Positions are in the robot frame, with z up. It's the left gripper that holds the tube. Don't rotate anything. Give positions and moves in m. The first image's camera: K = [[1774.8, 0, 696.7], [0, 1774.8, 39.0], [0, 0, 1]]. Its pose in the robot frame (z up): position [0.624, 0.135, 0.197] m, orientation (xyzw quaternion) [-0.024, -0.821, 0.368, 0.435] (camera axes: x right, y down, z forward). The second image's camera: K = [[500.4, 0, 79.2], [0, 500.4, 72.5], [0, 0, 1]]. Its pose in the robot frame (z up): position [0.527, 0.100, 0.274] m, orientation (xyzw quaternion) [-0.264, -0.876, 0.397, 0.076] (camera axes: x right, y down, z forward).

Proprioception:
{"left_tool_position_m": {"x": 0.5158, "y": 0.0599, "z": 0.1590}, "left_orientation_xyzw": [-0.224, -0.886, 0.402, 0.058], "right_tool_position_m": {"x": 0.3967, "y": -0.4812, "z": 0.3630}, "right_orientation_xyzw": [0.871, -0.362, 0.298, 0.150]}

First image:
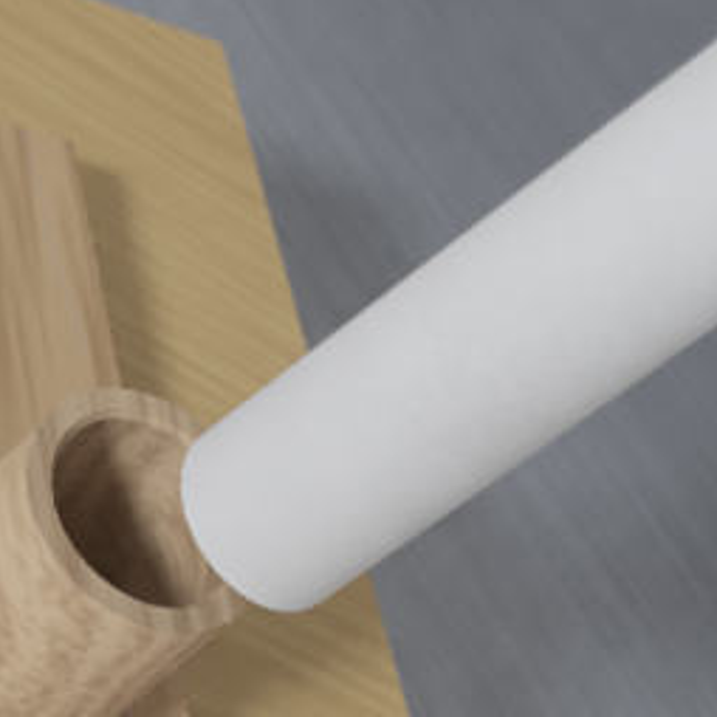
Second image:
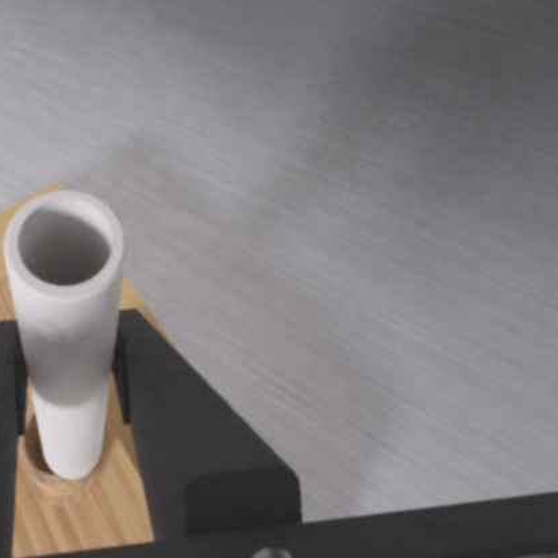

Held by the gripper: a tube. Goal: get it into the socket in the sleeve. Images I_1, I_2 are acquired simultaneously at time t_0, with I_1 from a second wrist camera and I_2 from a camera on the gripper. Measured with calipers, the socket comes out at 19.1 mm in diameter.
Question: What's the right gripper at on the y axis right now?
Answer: -0.4812 m
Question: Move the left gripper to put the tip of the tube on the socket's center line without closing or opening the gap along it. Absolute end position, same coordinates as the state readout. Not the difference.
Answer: {"x": 0.5193, "y": 0.0535, "z": 0.1590}
